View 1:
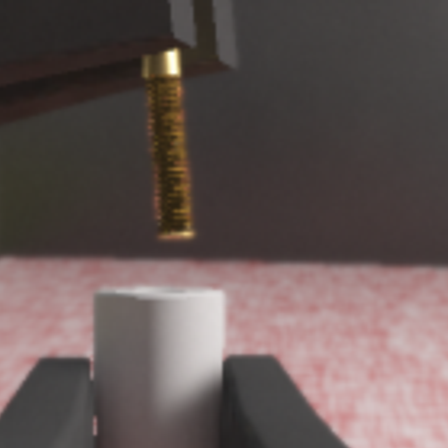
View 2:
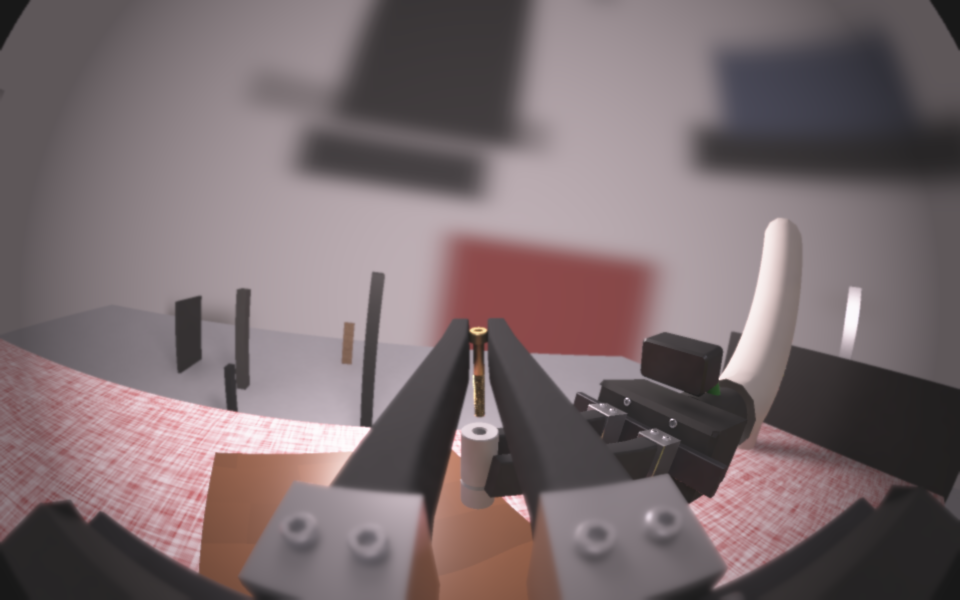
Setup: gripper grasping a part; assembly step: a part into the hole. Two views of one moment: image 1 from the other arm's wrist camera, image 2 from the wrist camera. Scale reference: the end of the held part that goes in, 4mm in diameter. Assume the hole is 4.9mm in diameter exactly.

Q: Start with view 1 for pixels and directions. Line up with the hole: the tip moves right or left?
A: Left
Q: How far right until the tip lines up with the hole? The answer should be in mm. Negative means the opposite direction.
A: -2
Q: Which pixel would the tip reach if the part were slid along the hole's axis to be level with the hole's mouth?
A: (175, 290)
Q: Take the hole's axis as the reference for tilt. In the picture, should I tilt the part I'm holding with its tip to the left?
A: Yes
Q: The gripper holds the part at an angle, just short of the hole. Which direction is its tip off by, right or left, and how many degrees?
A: Right, 5 degrees
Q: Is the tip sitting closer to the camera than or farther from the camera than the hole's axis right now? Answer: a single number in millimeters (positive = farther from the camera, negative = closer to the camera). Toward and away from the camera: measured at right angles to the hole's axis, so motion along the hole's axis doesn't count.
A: -1
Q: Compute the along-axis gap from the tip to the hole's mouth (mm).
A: 6 mm
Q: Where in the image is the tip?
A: (175, 236)
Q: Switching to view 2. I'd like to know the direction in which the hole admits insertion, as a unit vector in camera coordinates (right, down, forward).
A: [-0.03, 0.99, 0.14]
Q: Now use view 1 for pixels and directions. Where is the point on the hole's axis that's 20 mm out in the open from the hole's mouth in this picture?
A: (159, 103)
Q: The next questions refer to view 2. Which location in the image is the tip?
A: (479, 414)
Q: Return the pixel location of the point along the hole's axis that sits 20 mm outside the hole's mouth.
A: (481, 380)
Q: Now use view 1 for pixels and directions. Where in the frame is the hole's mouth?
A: (158, 290)
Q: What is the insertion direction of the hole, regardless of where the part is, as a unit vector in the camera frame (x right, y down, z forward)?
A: [0.00, 1.00, 0.09]
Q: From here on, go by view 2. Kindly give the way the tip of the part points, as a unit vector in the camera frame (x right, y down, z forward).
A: [0.01, 0.97, 0.24]
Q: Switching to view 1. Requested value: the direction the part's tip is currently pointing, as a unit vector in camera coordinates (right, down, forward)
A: [0.08, 1.00, 0.01]
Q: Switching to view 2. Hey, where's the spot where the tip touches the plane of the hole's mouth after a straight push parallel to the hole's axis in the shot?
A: (479, 428)
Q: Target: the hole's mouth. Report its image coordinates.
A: (479, 430)
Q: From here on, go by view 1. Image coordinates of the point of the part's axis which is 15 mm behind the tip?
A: (164, 98)
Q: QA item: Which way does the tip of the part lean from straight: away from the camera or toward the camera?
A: The tip leans 5° toward the camera.
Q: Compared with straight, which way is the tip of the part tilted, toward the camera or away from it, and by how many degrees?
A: Toward the camera, 5°
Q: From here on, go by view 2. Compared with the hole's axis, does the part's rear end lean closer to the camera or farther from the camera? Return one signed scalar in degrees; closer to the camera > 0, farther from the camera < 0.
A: +6
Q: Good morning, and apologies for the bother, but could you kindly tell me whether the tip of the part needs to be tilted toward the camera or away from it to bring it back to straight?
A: Toward
